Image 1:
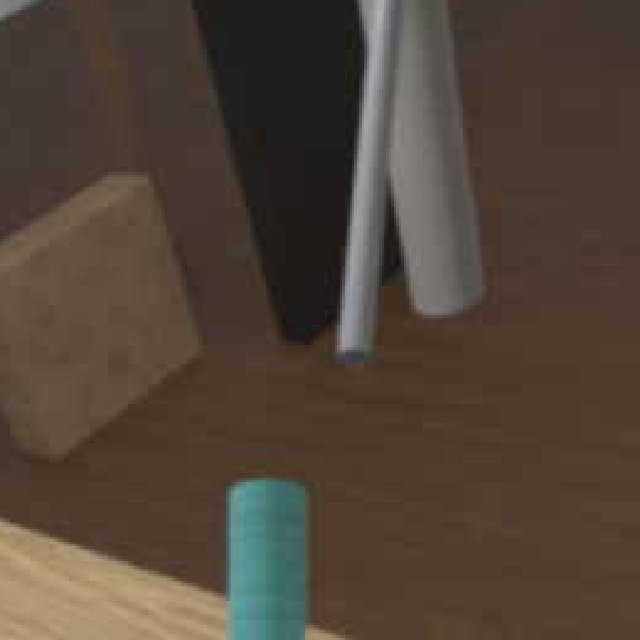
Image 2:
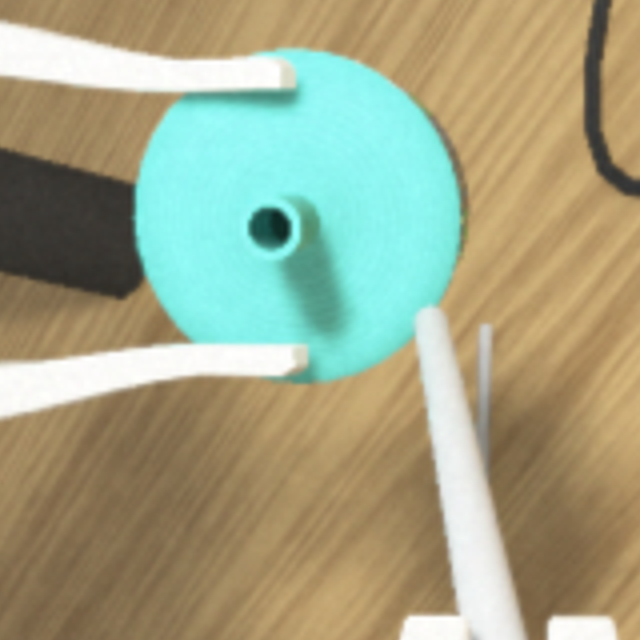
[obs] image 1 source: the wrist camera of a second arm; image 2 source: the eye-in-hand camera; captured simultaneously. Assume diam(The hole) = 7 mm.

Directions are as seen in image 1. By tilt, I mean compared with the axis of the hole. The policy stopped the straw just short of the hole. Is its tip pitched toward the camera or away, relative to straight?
Its tip is pitched toward the camera.
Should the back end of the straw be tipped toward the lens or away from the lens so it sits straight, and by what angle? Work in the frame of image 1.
Toward the lens, 4°
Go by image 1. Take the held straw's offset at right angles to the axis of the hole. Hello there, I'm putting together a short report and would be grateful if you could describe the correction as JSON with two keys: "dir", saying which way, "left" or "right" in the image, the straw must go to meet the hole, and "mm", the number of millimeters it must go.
{"dir": "left", "mm": 11.6}
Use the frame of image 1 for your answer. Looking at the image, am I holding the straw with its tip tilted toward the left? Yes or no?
Yes
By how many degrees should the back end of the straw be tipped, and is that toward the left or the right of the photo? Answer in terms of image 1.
5°, toward the left.
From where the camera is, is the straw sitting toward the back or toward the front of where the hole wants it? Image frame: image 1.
back
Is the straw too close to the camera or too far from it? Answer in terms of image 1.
Too far
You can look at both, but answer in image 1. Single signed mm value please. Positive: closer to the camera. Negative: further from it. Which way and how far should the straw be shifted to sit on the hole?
26.3
